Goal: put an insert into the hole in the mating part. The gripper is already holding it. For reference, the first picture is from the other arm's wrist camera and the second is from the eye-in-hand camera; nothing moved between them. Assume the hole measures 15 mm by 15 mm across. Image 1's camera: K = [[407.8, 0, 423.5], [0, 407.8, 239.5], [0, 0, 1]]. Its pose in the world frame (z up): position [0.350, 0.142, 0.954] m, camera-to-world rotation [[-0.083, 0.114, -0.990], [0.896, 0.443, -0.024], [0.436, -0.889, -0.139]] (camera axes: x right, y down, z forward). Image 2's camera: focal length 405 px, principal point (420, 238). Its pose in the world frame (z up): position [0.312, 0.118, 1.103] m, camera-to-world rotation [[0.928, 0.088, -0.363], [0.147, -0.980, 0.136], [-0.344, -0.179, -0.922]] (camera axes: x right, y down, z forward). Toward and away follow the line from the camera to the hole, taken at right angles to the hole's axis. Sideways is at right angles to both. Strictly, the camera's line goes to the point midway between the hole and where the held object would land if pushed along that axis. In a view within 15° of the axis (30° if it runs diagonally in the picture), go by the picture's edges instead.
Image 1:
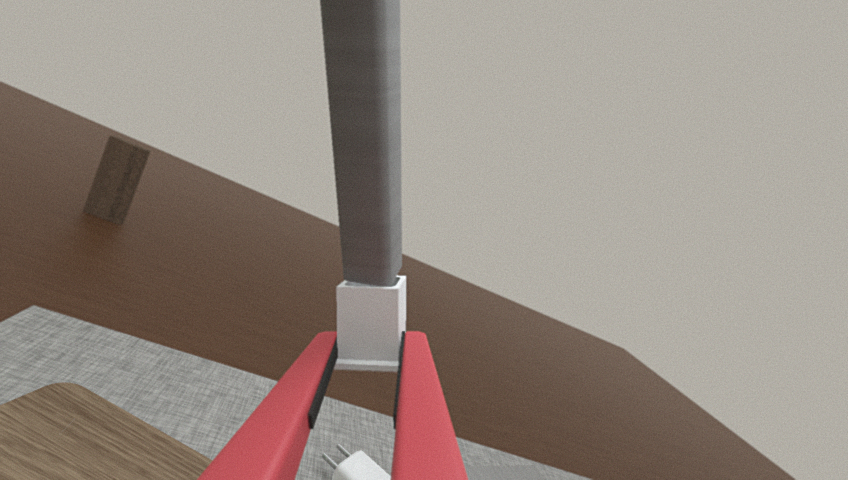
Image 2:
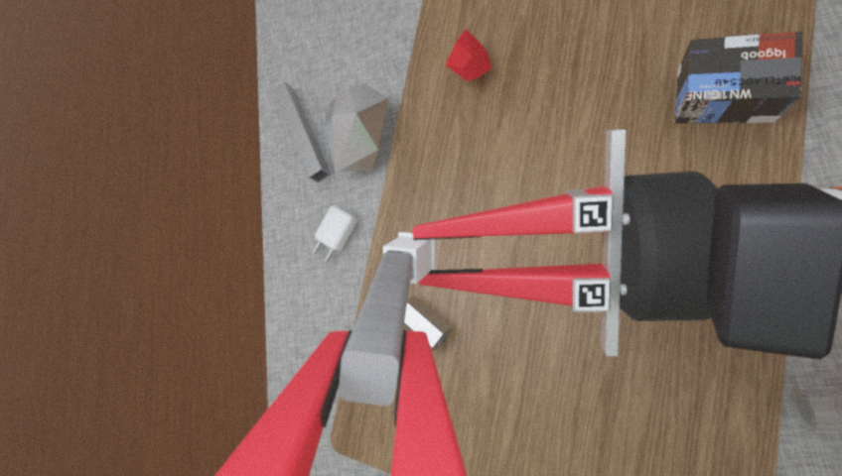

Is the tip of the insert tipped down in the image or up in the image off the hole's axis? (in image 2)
up

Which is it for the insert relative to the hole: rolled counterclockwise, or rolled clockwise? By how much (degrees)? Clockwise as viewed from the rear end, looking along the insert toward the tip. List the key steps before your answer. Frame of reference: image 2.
Across its tip, its midline runs from (382, 264) to (412, 269)
Matched to the hole, that would run from (382, 267) to (412, 266)
So it's rolled about 9° clockwise
Answer: clockwise, 9 deg

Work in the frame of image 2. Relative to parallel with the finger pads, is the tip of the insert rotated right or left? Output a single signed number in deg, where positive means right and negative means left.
0

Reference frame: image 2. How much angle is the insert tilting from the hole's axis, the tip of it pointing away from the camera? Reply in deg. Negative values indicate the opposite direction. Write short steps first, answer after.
Tip at (397, 267)
50 mm back along its center line: (386, 308)
If it were straight, that would be at (340, 309)
The difference has a component of 31.5 px closer to the camera
At about 2.13 px/mm, that's 31.5 / 2.13 = 14.8 mm
Its rear end leans asin(14.8 / 50) = 17° that way, so its tip points farther from the camera
Answer: +17

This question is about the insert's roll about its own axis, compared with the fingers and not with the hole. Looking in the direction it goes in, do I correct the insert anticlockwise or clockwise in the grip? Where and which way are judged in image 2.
anticlockwise

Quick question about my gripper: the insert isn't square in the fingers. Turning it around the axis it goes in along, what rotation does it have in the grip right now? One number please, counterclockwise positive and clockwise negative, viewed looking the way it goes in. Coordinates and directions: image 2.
-9°
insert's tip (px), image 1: (373, 270)
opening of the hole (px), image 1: (373, 281)
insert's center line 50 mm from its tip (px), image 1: (365, 95)
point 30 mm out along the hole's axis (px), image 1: (373, 180)
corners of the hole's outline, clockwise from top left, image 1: (342, 285), (355, 275), (401, 276), (394, 287)
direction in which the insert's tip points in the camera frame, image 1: [-0.02, 0.89, 0.46]
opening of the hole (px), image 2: (399, 265)
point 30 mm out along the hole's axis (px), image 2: (370, 286)
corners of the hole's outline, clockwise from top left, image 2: (385, 249), (413, 252), (414, 280), (386, 277)
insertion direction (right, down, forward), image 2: [0.37, -0.25, 0.89]
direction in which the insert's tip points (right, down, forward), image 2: [0.02, -0.23, 0.97]
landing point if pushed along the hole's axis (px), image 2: (399, 265)
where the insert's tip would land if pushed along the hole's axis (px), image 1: (373, 281)

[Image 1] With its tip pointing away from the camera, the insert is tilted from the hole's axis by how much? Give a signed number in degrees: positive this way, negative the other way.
+21
